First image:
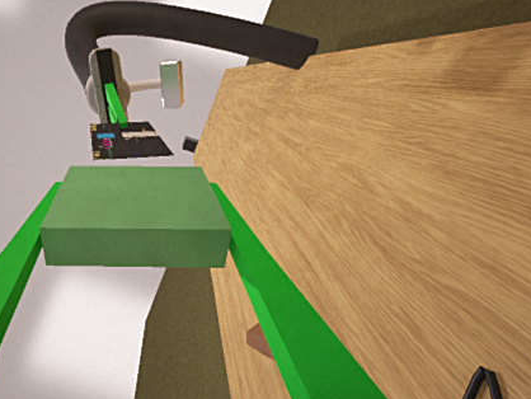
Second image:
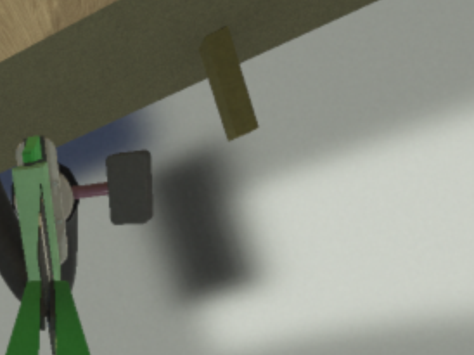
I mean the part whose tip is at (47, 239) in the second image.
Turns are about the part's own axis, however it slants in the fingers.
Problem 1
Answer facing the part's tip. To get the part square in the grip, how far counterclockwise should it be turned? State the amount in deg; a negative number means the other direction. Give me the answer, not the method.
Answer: 7

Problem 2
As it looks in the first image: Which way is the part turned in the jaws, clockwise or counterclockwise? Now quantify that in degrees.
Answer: Clockwise, 7 deg
